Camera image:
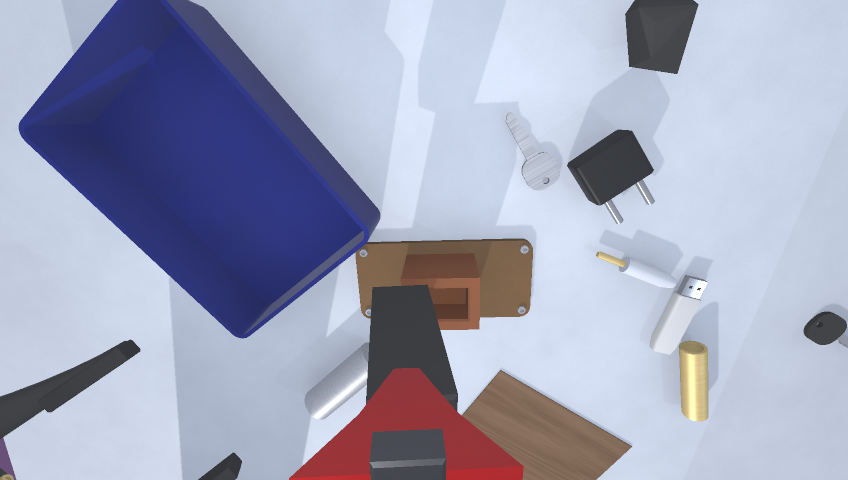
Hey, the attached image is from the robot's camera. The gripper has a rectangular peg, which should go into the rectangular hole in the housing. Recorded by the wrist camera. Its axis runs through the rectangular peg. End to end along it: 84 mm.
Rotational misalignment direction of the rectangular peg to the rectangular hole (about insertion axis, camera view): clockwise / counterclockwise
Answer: clockwise
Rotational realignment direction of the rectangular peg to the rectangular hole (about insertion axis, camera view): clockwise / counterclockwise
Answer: counterclockwise
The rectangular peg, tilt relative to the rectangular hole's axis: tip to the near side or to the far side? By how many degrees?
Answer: far side, 1°
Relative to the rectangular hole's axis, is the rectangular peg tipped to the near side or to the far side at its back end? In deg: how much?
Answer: near side, 1°
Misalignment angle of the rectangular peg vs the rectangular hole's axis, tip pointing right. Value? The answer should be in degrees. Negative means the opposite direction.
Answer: -8
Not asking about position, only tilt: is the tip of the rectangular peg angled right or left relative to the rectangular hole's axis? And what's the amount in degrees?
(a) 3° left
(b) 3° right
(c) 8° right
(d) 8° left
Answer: d
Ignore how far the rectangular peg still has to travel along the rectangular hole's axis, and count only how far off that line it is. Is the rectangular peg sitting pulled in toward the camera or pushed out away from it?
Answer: Pulled in toward the camera, 3.2 mm.
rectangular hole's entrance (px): x=440, y=304
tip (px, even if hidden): x=400, y=300
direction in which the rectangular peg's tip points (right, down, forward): [-0.11, -0.30, 0.95]
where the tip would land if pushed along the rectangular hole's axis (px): x=401, y=295
